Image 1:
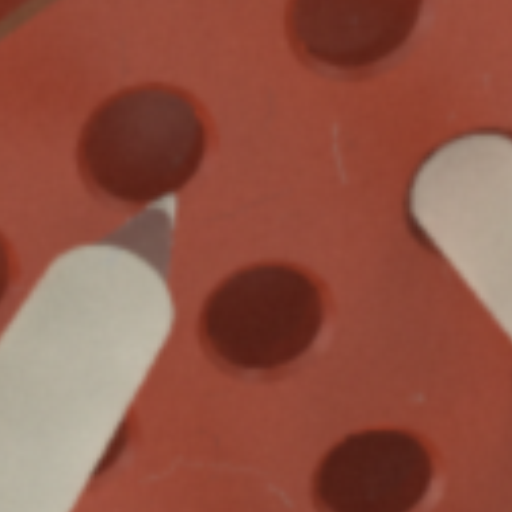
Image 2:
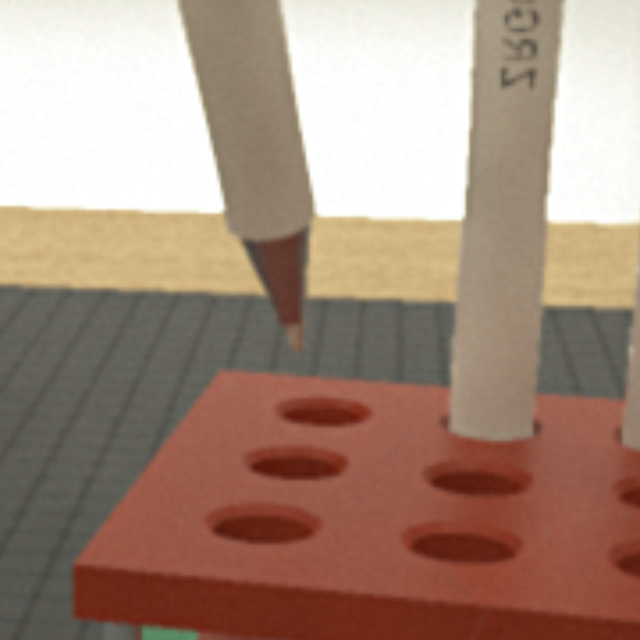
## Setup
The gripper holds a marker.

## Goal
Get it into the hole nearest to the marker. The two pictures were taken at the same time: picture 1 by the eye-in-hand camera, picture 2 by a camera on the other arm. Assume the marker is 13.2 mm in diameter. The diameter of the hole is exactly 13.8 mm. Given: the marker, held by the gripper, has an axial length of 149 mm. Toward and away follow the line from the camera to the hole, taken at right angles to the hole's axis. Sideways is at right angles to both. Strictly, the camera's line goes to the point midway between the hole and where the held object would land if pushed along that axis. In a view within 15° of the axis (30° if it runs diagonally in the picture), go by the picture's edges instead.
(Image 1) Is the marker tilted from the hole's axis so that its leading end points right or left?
Right

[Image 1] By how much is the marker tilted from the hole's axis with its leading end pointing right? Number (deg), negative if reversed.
24
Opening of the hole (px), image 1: (146, 150)
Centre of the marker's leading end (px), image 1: (170, 199)
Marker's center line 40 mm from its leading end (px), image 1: (54, 387)
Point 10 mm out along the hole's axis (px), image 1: (159, 178)
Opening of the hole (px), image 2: (295, 462)
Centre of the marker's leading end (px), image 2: (298, 349)
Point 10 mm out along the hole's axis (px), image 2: (297, 398)
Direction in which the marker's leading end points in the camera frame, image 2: [0.22, 0.77, 0.60]
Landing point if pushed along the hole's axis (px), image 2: (294, 462)
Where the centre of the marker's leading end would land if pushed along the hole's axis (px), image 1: (147, 148)

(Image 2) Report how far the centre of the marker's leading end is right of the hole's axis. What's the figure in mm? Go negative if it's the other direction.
0

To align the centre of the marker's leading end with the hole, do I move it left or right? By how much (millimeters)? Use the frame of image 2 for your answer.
0 mm
